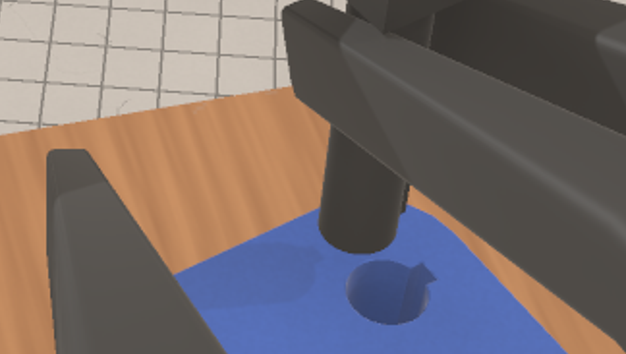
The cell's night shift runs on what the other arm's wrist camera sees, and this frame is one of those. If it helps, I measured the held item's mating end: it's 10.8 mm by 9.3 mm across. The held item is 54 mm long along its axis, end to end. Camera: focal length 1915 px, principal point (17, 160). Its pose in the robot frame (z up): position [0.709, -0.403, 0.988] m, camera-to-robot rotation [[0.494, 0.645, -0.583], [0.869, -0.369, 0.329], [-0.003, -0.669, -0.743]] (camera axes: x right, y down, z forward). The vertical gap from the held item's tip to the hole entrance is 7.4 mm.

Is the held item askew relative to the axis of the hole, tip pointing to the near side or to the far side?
near side
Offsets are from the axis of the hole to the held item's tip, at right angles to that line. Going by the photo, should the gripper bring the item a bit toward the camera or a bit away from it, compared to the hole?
A bit toward the camera, 2.8 mm.
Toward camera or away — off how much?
2.8 mm away from the camera.
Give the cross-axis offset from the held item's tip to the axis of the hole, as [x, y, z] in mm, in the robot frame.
[5.5, 1.4, 0.0]
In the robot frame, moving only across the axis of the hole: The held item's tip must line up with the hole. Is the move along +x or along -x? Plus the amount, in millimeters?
+x, 5.5 mm
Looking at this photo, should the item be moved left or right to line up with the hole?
It should be moved right.
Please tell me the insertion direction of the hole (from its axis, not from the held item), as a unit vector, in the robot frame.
[0.00, 0.00, -1.00]
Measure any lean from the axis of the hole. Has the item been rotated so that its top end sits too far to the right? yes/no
no
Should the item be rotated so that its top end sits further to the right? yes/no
yes
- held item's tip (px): (357, 225)
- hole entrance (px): (387, 291)
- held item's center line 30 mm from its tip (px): (386, 37)
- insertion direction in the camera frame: [0.00, 0.67, 0.74]
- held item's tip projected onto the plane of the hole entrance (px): (349, 264)
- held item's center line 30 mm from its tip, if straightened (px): (393, 44)
